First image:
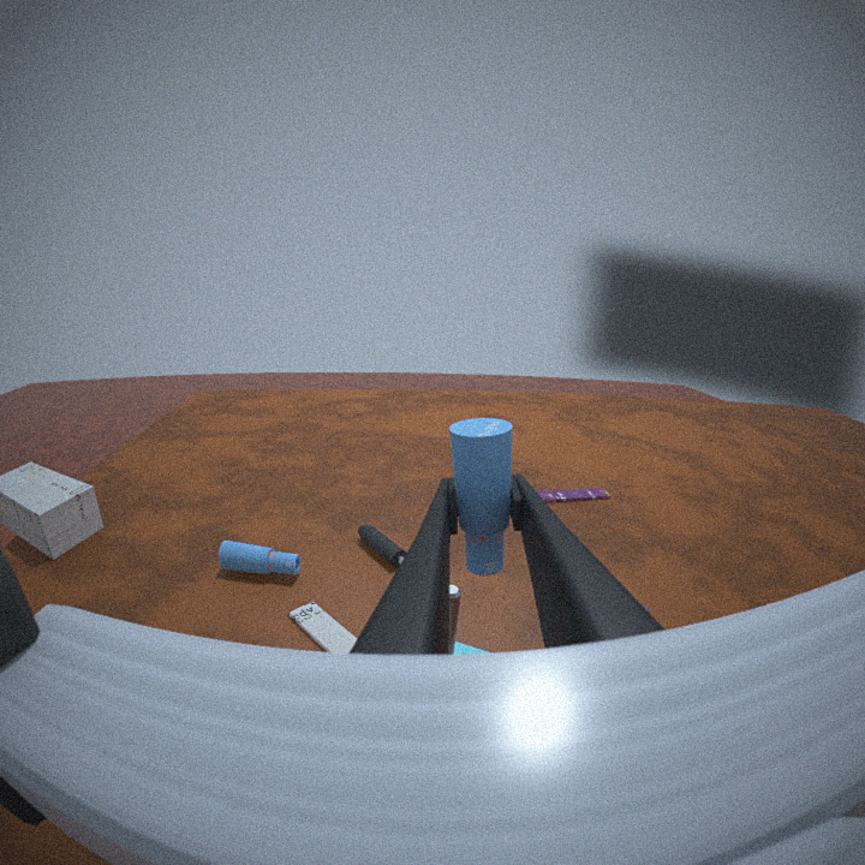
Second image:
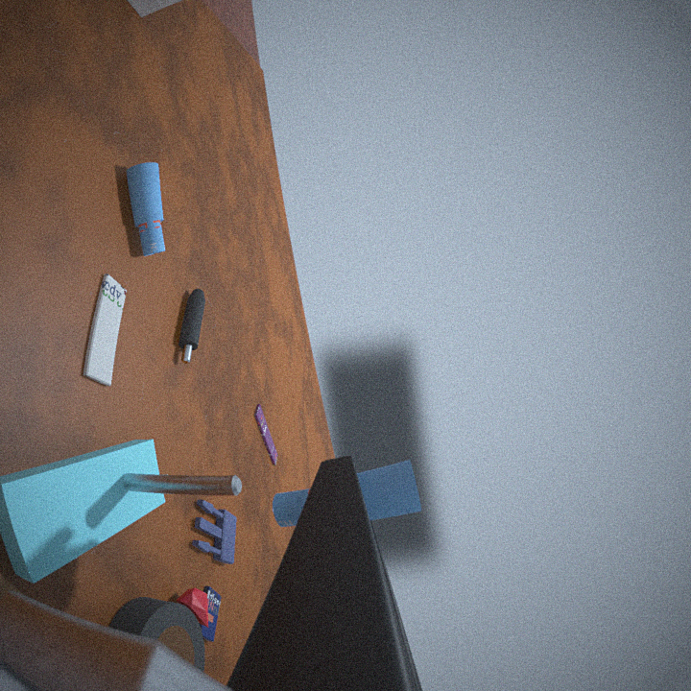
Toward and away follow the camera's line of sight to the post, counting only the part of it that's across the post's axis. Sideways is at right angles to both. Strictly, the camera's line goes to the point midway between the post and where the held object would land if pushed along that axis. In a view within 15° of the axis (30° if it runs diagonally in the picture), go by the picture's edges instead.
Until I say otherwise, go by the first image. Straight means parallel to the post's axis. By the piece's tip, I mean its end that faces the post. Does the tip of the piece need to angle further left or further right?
Further left

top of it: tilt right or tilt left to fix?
right

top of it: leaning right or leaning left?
left

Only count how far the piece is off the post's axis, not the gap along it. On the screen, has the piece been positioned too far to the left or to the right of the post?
It has been positioned too far to the right.

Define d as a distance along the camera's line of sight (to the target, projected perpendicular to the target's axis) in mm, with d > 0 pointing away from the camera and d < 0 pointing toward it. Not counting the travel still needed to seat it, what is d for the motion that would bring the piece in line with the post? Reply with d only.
1.3

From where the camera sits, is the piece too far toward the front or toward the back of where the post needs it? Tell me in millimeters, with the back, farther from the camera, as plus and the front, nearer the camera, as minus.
-1.3 mm

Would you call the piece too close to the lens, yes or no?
Yes
